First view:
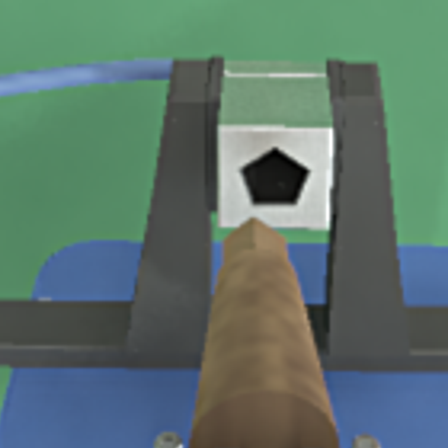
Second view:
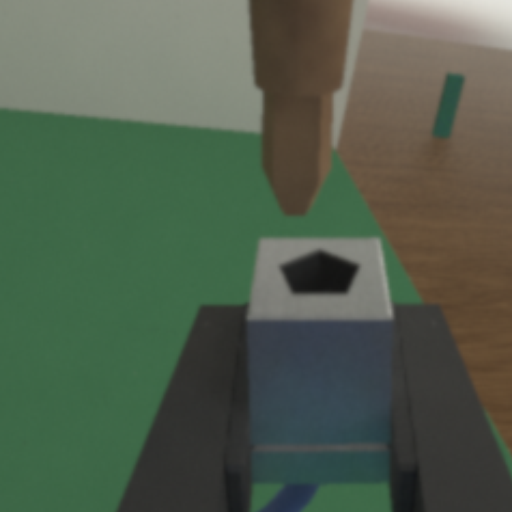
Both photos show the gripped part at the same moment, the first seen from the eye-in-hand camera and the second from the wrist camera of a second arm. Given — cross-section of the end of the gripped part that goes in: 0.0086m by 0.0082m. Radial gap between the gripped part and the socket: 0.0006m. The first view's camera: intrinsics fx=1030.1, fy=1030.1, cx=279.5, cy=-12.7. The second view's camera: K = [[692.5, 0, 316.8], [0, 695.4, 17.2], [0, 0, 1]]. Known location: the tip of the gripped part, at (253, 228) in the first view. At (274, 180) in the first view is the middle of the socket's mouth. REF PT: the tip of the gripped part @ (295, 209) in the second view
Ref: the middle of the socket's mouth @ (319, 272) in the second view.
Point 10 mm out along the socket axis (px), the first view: (274, 218)
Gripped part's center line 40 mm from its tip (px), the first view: (262, 436)
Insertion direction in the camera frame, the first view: [-0.01, -0.36, 0.93]
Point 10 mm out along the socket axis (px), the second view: (319, 200)
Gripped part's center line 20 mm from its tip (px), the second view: (299, 48)
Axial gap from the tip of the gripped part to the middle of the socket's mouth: 10 mm
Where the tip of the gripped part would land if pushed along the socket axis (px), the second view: (296, 281)
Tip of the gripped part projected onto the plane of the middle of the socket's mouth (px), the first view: (254, 190)

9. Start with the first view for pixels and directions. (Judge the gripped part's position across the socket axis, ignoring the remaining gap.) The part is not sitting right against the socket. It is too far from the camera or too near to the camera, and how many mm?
Too far from the camera, by 2 mm.

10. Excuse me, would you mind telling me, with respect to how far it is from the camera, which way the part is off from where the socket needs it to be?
Too far from the camera

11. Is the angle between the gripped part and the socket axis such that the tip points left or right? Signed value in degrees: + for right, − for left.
-2

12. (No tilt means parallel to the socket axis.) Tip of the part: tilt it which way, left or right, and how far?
2° to the right

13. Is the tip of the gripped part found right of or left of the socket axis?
Left

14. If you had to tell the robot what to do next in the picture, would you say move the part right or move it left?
I'd say move it right.

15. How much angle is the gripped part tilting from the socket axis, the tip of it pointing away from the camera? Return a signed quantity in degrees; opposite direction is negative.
2
